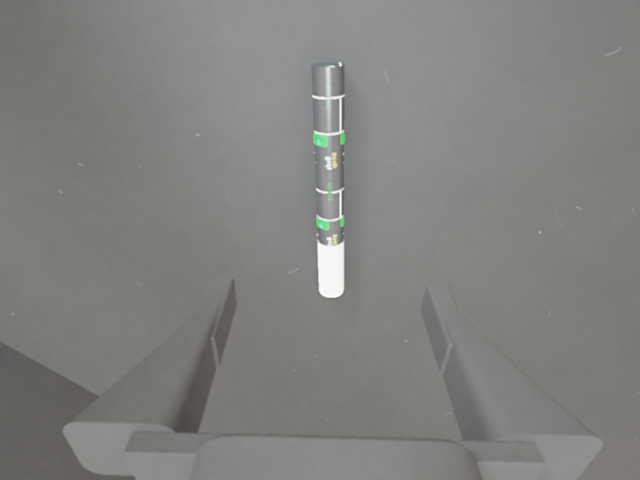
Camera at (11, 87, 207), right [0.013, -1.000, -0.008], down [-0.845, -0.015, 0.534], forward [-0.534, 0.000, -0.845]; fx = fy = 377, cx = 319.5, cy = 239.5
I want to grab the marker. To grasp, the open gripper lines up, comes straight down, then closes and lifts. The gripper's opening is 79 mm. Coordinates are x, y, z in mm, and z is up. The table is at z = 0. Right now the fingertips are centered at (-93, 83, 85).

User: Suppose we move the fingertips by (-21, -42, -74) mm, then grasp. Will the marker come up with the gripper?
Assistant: No
